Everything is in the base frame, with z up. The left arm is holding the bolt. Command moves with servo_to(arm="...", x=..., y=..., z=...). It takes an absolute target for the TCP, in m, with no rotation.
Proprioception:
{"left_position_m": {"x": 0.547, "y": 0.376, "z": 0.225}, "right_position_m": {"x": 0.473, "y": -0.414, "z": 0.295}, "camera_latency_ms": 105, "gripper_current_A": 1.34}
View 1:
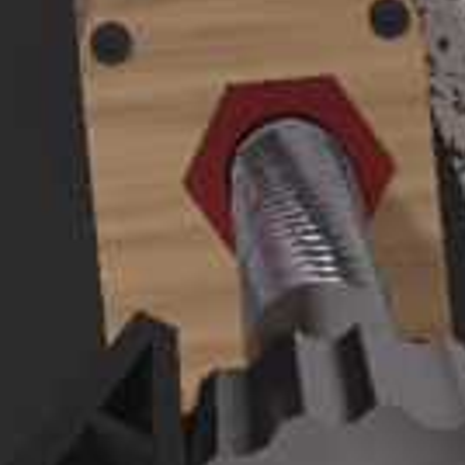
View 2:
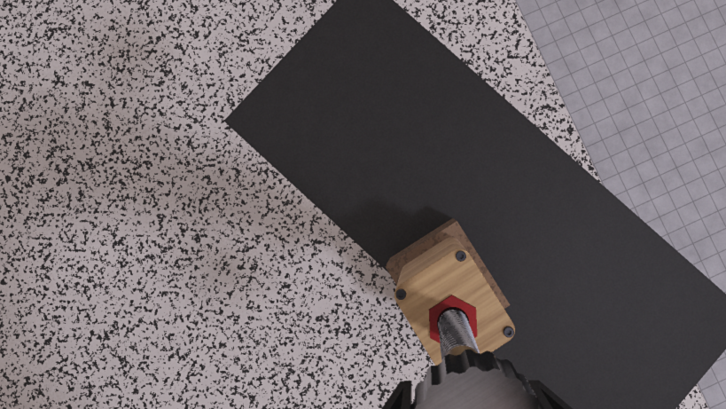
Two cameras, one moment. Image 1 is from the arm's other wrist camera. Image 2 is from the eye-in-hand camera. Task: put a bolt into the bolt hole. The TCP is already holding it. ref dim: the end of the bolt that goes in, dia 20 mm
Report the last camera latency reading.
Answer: 105 ms

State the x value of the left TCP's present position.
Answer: 0.547 m
